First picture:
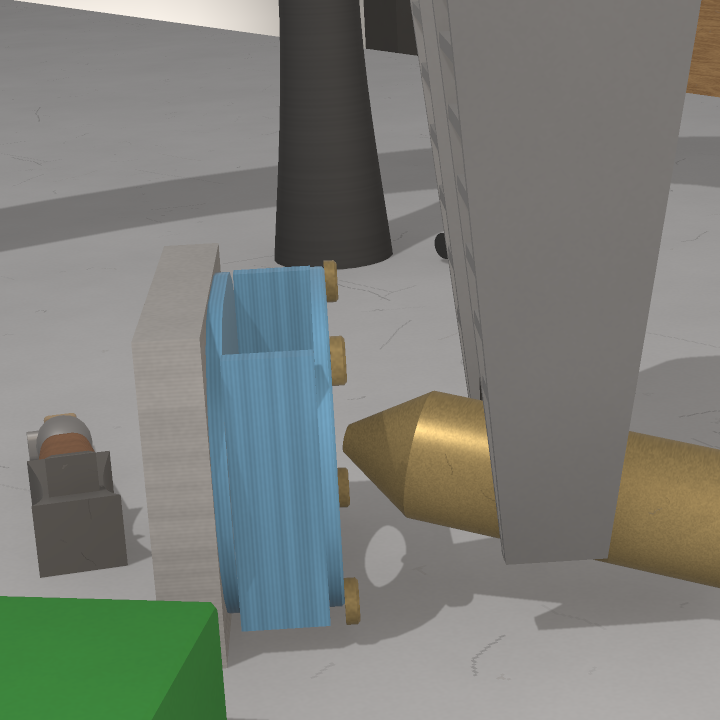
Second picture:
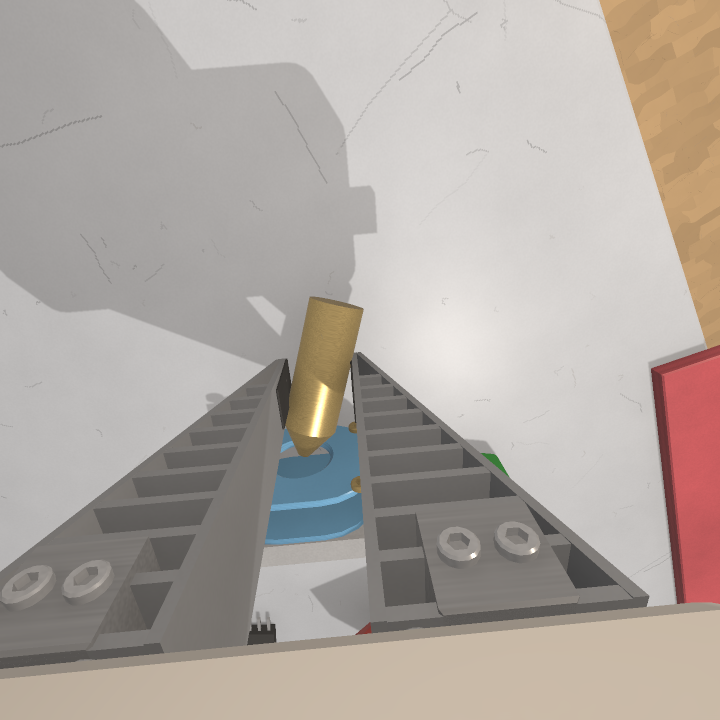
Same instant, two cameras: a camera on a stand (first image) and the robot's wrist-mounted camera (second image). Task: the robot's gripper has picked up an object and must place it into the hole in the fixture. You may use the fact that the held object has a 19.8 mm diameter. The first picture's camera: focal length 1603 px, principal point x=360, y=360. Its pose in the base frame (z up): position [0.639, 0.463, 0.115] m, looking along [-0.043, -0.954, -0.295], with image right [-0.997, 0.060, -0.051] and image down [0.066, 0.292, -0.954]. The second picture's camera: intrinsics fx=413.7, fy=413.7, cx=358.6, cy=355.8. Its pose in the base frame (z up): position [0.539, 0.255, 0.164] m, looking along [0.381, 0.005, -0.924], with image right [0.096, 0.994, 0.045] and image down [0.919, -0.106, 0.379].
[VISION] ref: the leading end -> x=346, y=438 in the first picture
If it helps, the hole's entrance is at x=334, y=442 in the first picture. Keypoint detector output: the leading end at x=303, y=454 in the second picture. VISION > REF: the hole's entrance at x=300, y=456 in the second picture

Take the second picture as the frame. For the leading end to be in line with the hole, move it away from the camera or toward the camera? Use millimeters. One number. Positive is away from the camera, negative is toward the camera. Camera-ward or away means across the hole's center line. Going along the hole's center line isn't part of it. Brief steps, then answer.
The second picture: leading end at x=303, y=454, hole at x=300, y=456
The first picture: leading end at x=346, y=438, hole at x=334, y=442
Let g be the gap along the axis, d the offset away from the second picture's camera, and s the offset to the right in the second picture
s ≈ 1.3 mm
In the second picture it looks 0.8 mm out along the axis: 0.82 g + 0.57 d = 0.8
In the first picture it looks -0.5 mm across the axis (down is positive): 0.87 d + 0.5 s = -0.5
Solving: g = 1.9 mm, d = -1.3 mm
=> 1.3

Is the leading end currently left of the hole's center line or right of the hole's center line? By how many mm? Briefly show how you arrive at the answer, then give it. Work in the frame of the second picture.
Leading end at x=303, y=454, hole at x=300, y=456
Gap along the axis ≈ 1.9 mm
Pushed straight in, it lands at x=304, y=458
Its miss has a component of 3.5 px right
Scale that way ≈ 2.63 px/mm
Offset = 3.5 / 2.63 = 1.3 mm
=> right, 1.3 mm

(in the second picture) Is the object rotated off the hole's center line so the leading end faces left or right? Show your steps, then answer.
Leading end at x=303, y=454
50 mm back along its center line: x=331, y=327
If it were straight, that would be at x=285, y=331
The difference has a component of 47.3 px right
At about 2.88 px/mm, that's 47.3 / 2.88 = 16.4 mm
Its back end leans asin(16.4 / 50) = 19° that way, so its leading end points left
=> left

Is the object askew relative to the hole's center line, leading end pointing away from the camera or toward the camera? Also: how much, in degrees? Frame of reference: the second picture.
toward, 7°
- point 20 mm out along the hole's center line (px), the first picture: x=463, y=434
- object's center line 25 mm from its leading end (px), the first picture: x=505, y=472
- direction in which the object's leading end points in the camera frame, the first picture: [-0.96, -0.20, 0.22]
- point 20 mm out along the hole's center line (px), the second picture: x=293, y=412
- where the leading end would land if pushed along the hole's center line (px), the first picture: x=334, y=438
